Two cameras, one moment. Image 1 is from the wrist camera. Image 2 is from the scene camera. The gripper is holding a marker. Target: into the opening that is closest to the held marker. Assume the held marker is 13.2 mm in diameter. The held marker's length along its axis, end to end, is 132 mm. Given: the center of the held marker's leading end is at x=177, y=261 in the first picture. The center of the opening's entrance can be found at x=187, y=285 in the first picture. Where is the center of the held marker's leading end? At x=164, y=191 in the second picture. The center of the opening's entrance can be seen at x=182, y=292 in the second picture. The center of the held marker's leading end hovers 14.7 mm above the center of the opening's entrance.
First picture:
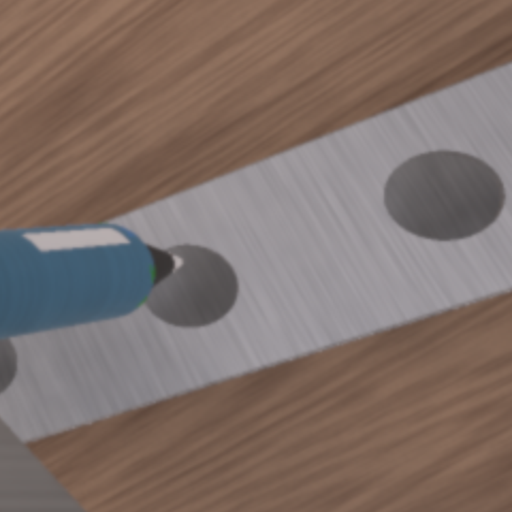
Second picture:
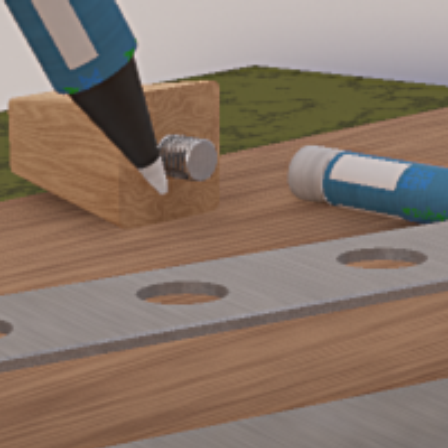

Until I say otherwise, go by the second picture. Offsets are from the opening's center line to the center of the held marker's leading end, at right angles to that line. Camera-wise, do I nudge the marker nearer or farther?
nearer
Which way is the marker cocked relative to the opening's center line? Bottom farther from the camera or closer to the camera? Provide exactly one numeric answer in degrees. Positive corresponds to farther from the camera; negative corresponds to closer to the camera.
+16
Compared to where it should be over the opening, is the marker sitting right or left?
left
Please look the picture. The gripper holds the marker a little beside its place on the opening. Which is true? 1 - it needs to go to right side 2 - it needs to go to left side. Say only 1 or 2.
1
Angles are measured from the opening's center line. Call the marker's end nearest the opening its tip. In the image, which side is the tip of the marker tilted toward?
Right
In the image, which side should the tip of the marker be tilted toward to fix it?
Left
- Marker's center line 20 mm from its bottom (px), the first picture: x=110, y=270
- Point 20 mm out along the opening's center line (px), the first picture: x=199, y=267
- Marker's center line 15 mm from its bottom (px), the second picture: x=117, y=105
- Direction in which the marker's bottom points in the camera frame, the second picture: [0.50, 0.69, 0.52]
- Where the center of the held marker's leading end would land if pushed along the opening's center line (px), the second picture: x=165, y=290
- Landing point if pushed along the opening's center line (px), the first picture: x=171, y=275
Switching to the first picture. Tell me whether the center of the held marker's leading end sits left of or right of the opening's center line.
Left
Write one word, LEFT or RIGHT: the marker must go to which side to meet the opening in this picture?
RIGHT
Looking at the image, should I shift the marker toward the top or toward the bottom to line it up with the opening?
Shift it toward the bottom of the image.
